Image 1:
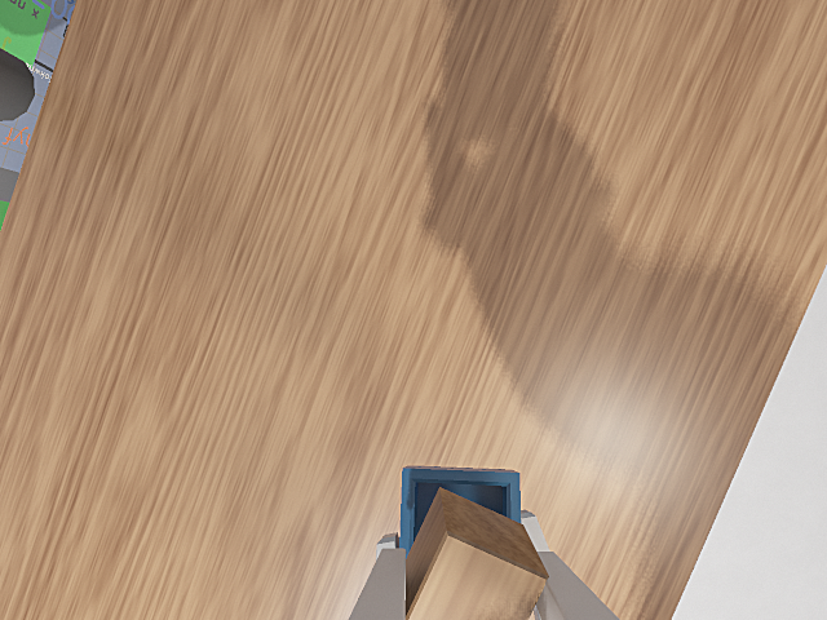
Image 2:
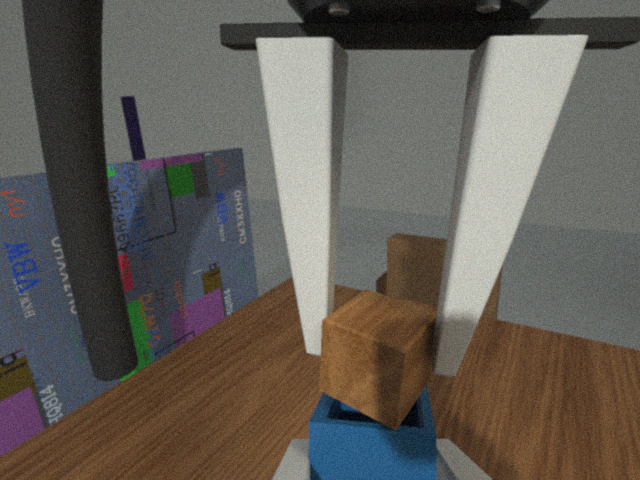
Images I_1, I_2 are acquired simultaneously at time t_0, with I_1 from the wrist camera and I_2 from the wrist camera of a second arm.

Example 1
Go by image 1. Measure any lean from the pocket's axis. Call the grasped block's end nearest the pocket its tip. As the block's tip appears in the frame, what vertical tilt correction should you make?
Tip tilted down
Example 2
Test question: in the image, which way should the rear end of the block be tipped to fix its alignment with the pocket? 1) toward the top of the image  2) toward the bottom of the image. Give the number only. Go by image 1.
1
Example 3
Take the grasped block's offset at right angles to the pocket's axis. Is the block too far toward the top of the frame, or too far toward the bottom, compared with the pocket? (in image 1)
Too far toward the bottom
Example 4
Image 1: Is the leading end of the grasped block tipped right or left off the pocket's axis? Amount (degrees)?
5° left
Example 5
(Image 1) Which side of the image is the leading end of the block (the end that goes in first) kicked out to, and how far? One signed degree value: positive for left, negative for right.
5°
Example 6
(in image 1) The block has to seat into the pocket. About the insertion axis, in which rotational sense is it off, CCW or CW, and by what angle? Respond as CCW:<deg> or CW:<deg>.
CW:23
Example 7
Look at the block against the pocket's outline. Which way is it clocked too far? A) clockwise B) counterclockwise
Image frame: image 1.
A
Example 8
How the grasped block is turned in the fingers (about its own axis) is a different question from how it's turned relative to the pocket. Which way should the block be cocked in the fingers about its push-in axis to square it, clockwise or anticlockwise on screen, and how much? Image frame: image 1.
anticlockwise, 23°
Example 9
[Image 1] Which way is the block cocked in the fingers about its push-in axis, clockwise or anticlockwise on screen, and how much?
clockwise, 23°
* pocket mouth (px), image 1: [459, 534]
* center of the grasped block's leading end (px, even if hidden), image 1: [462, 546]
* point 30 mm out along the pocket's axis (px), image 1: [461, 551]
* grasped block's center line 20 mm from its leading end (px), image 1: [469, 580]
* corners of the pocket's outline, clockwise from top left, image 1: [414, 482], [506, 486], [508, 589], [411, 583]
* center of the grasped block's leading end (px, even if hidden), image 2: [375, 386]
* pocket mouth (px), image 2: [374, 400]
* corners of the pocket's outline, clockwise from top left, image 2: [339, 381], [415, 387], [420, 425], [325, 416]
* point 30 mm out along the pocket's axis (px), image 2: [374, 325]
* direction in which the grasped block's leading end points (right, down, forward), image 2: [-0.03, 0.95, 0.32]
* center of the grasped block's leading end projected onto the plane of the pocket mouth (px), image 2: [375, 404]
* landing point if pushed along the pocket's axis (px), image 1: [461, 542]
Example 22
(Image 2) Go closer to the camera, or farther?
Farther.
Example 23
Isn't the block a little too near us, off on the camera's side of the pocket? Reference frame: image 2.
Yes
